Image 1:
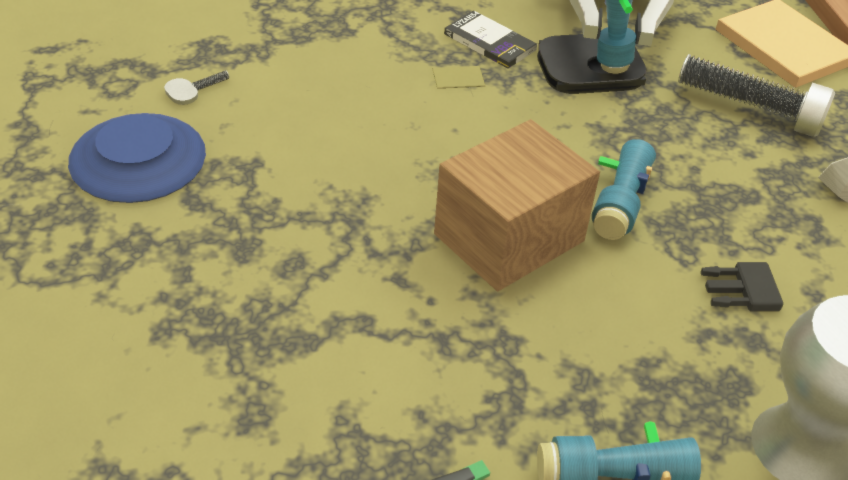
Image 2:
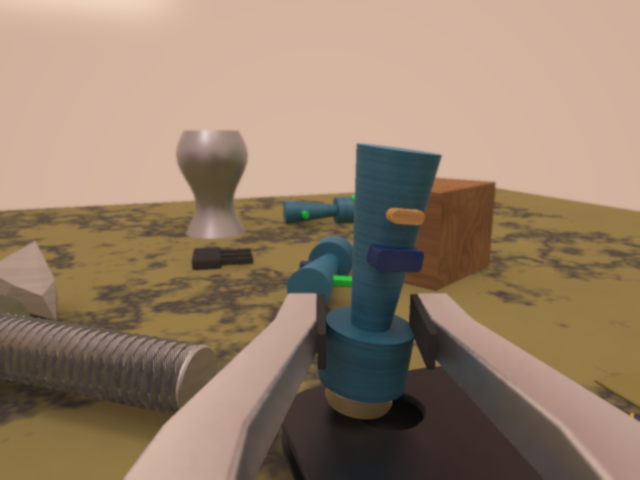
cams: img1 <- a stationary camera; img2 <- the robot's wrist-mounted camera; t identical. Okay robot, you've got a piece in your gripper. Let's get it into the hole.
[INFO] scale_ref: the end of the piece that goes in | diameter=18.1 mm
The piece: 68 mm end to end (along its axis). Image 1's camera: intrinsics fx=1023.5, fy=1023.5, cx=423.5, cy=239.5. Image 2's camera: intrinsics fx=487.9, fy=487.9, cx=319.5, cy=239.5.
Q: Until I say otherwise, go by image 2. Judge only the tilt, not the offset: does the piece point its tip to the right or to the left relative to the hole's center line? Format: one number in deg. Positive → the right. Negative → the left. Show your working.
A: Tip at (357, 400)
50 mm back along its center line: (386, 222)
If it were straight, that would be at (361, 220)
The difference has a component of 25.9 px to the right
At about 4.02 px/mm, that's 25.9 / 4.02 = 6.4 mm
Its tail end leans asin(6.4 / 50) = 7° that way, so its tip points to the left
Answer: -7
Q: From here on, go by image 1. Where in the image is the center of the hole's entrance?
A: (601, 64)
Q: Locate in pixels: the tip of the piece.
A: (615, 65)
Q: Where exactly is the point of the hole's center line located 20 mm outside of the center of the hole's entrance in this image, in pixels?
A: (607, 38)
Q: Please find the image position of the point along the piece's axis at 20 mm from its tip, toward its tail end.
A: (616, 39)
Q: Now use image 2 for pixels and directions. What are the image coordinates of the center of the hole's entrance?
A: (389, 408)
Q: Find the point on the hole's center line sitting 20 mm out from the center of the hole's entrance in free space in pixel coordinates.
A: (391, 340)
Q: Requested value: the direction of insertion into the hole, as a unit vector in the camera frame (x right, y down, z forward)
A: [0.00, 0.97, 0.22]
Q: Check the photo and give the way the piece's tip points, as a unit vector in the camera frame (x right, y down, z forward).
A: [-0.13, 0.96, 0.23]
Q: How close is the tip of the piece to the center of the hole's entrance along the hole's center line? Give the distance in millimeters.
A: 1.6 mm
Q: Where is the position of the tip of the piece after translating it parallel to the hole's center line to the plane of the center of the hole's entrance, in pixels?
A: (357, 405)
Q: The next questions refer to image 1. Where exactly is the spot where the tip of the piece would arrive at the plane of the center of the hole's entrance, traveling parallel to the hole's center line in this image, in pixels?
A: (614, 67)
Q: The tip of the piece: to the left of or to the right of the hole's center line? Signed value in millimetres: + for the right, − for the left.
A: +8.5
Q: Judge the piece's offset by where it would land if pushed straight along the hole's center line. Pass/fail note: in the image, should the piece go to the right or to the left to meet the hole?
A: To the left
